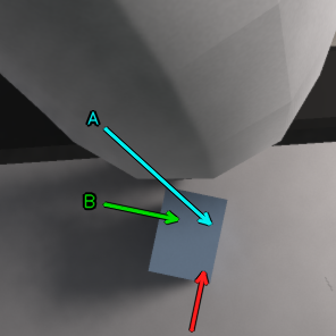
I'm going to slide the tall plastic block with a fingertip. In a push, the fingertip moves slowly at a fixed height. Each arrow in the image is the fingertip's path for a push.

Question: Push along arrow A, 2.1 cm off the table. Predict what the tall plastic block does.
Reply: It slides, and turns clockwise by about 50° (seen from above).
